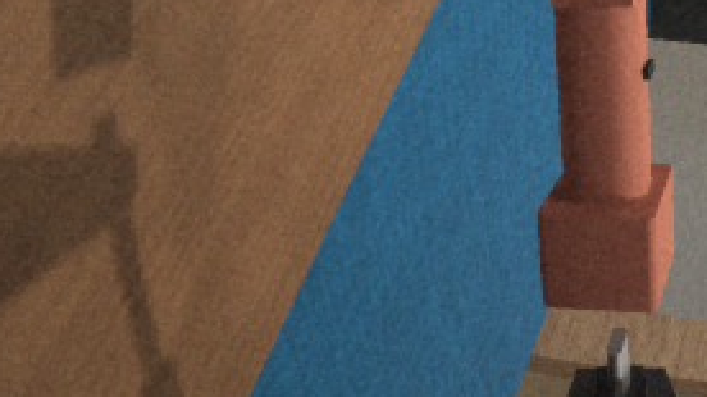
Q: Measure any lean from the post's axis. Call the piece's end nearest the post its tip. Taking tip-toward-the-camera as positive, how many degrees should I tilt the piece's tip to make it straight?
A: -6 degrees

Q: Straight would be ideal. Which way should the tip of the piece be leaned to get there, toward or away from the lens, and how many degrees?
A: Away from the lens, 6°
